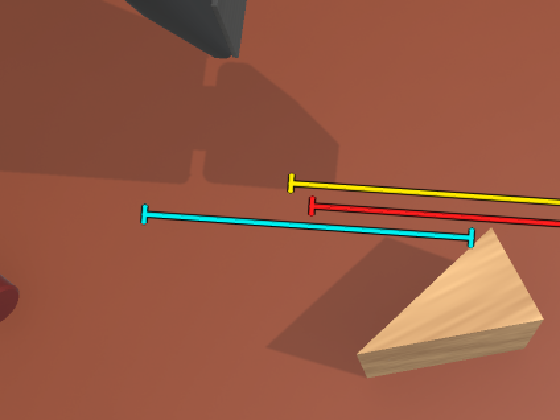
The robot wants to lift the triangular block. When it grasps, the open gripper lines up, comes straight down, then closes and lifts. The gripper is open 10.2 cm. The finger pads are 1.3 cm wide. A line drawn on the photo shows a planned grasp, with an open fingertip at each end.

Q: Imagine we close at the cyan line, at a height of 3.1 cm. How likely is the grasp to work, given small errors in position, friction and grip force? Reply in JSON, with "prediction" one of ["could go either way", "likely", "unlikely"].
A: {"prediction": "unlikely"}
